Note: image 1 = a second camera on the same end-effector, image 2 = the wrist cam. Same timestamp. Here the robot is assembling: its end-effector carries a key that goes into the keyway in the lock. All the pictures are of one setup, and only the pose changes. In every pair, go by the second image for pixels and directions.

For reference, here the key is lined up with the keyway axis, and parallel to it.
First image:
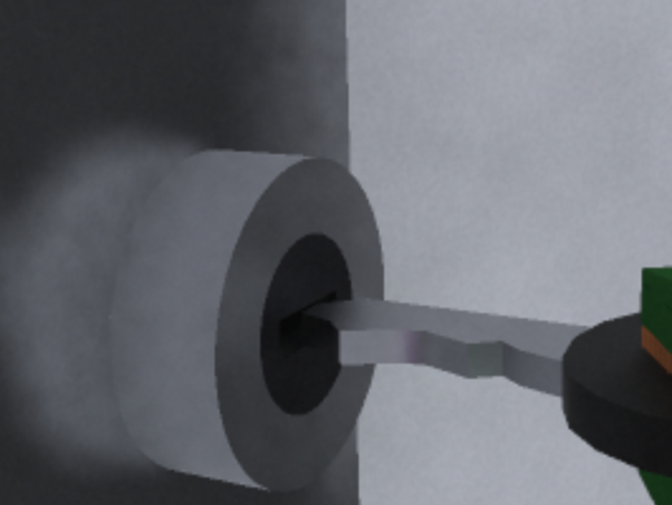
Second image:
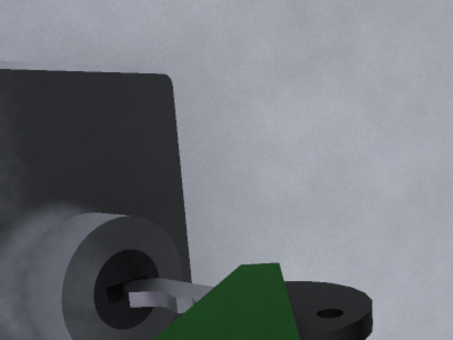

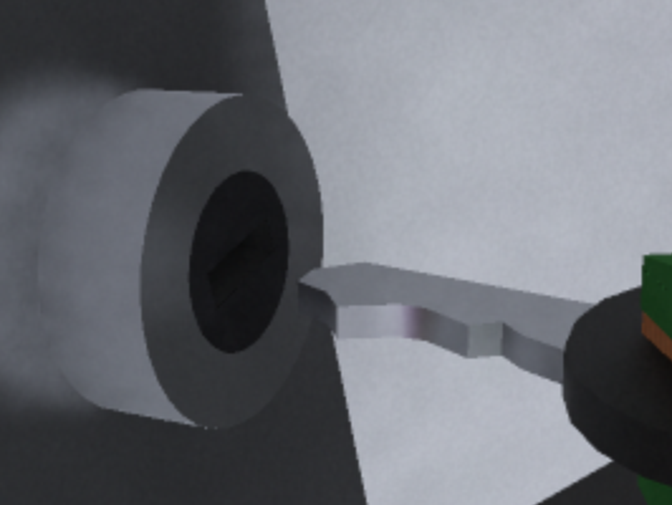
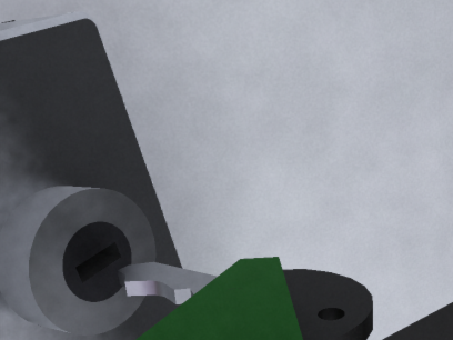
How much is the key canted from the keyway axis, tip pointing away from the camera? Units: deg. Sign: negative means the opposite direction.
-3
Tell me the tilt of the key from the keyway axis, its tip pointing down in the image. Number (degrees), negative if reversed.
-3
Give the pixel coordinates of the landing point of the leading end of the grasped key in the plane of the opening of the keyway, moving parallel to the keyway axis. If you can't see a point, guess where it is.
[104, 271]

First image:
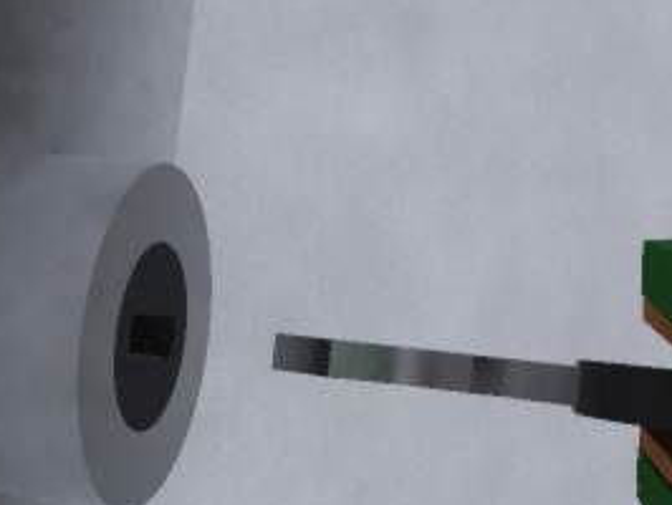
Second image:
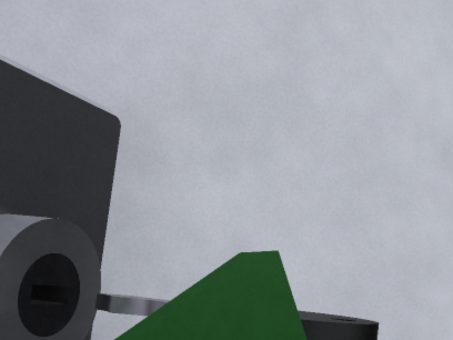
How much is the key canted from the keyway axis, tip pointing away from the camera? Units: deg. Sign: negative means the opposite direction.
0
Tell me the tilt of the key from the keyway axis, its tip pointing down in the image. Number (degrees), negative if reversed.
0
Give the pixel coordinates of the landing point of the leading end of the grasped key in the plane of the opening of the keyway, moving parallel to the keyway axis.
[51, 294]

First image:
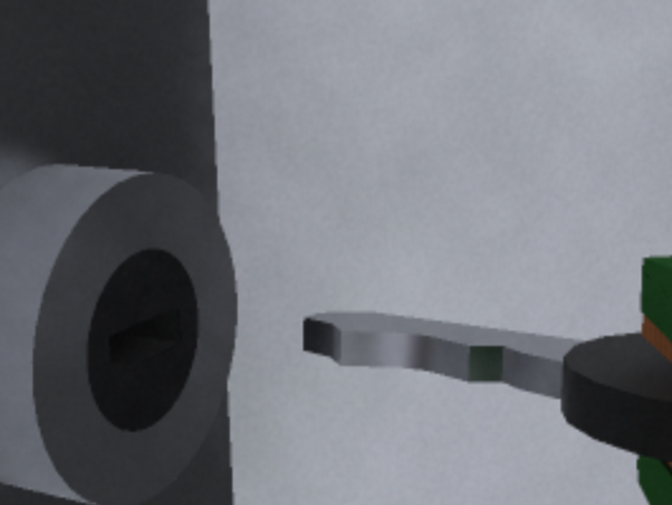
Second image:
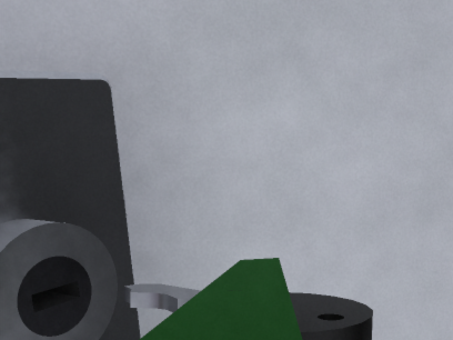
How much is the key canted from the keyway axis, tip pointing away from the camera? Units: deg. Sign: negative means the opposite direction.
0
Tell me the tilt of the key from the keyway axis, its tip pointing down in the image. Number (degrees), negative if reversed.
0
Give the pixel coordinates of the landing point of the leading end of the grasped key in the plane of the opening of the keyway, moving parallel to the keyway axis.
[89, 285]
